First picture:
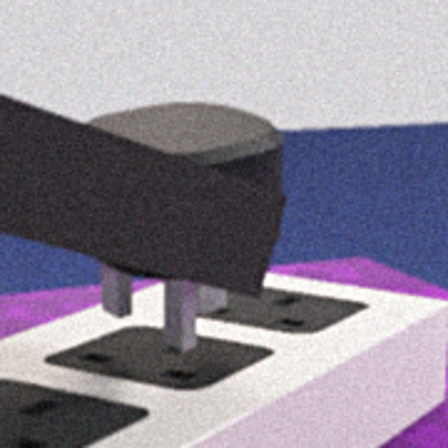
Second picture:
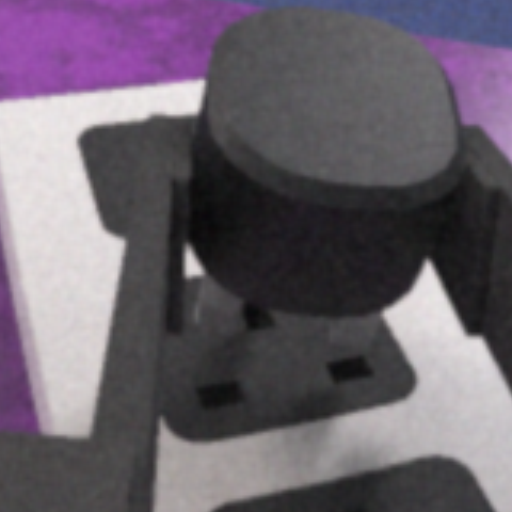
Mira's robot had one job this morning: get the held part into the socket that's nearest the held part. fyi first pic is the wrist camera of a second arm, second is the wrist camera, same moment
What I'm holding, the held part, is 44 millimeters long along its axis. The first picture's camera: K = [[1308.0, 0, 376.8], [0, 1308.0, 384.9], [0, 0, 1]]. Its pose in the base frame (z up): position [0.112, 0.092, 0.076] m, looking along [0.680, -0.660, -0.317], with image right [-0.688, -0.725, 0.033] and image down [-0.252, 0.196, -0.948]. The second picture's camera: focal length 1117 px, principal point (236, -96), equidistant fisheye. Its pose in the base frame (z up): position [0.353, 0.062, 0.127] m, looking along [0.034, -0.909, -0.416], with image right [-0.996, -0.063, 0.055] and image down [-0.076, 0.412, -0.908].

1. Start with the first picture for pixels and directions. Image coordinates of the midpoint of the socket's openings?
(161, 355)
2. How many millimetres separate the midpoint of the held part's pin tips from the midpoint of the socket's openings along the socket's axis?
8 mm
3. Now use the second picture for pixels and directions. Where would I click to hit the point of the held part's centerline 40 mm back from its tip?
(334, 111)
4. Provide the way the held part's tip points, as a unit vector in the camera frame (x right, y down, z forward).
[-0.17, 0.85, 0.49]
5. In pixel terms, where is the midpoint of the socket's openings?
(268, 341)
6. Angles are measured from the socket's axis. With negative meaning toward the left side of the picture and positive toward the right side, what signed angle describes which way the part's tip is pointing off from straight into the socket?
-7°
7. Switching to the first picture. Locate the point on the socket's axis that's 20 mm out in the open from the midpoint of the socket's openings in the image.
(159, 268)
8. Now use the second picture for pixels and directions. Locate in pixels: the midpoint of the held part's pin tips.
(279, 288)
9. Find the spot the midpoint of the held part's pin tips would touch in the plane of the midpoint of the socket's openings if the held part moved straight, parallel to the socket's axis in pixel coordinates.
(276, 321)
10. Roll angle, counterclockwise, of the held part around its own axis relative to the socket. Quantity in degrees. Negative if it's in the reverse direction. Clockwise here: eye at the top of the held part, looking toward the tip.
-16
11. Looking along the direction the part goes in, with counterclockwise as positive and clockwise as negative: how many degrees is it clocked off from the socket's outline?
-16°
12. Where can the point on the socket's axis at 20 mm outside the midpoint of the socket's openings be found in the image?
(277, 256)
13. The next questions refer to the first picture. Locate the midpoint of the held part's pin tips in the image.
(181, 318)
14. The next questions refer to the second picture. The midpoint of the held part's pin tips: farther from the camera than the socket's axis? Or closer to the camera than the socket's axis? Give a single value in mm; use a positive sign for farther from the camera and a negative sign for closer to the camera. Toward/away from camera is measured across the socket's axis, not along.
5
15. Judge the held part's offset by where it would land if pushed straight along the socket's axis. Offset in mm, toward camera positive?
-5 mm
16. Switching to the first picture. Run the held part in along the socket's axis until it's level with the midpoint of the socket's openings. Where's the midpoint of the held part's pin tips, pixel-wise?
(182, 352)
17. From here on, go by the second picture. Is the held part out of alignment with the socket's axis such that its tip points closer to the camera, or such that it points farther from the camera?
Farther
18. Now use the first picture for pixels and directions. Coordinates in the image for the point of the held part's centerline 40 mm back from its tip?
(179, 145)
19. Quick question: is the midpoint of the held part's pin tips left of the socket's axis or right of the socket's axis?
Right
